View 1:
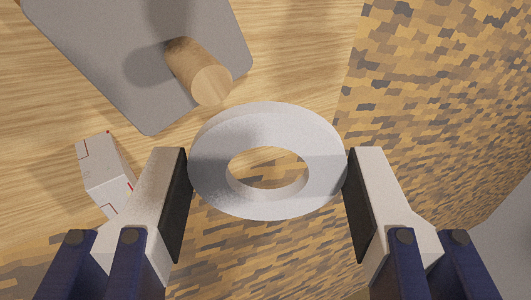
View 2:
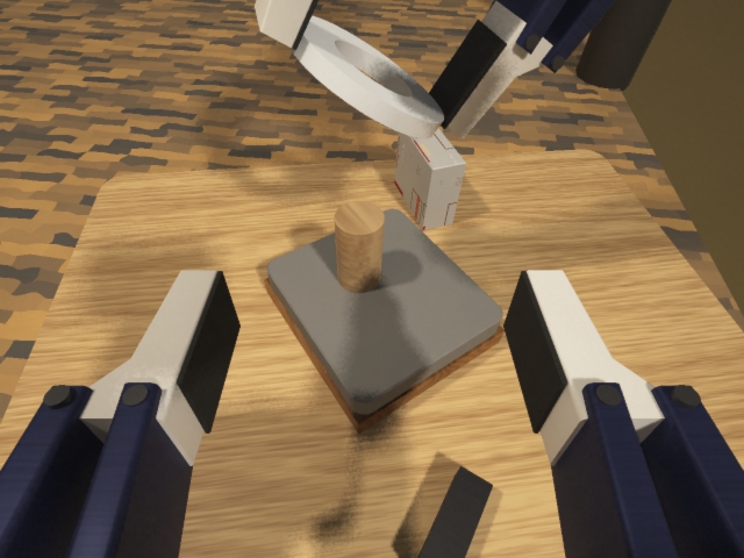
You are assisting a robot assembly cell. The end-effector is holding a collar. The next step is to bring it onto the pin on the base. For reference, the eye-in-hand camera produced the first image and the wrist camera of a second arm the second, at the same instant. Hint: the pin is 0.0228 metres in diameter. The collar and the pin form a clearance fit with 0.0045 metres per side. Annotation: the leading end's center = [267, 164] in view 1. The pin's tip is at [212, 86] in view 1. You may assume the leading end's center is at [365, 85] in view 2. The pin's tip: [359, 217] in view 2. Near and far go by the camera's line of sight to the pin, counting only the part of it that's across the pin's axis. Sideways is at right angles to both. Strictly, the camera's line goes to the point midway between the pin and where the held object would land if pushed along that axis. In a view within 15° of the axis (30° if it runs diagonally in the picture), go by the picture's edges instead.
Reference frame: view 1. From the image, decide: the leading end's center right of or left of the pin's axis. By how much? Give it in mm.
Left, 5.3 mm
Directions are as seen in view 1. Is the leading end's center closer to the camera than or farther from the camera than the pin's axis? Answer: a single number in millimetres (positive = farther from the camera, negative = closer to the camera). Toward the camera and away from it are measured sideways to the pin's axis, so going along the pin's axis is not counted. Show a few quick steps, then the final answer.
View 1: leading end at [267, 164], pin at [212, 86]
View 2: leading end at [365, 85], pin at [359, 217]
Let g be the gap along the axis, d the offset away from view 1's camera, and s the offset to the right in view 1
s ≈ -5.3 mm
In view 1 it looks 36.0 mm out along the axis: 0.58 g + 0.82 d + 0.02 s = 36.0
In view 2 it looks 1.9 mm across the axis (right is positive): -0.67 d - 0.74 s = 1.9
Solving: g = 58.0 mm, d = 3.0 mm
=> 3.0
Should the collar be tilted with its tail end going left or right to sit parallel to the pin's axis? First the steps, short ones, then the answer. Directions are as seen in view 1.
Leading end at [267, 164]
10 mm back along its center line: [267, 183]
If it were straight, that would be at [281, 179]
The difference has a component of 12.6 px left
At about 2.67 px/mm, that's 12.6 / 2.67 = 4.7 mm
Its tail end leans asin(4.7 / 10) = 28° that way, so its leading end points right
=> Right
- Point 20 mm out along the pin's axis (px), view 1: [230, 104]
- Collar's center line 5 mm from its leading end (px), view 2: [372, 72]
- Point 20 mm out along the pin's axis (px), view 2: [359, 181]
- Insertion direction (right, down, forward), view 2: [-0.03, 0.63, 0.77]
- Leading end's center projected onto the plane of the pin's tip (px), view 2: [363, 208]
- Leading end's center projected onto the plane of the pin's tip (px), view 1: [208, 96]
